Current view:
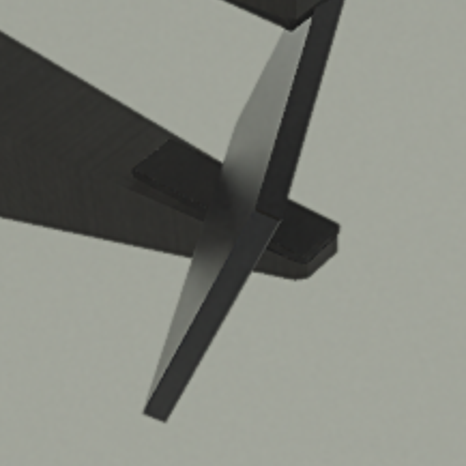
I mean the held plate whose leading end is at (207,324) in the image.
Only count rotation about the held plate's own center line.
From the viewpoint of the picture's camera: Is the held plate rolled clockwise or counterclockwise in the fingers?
clockwise
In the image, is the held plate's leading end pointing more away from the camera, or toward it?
toward
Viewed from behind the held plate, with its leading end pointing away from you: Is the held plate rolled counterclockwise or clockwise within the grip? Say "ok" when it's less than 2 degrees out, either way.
counterclockwise
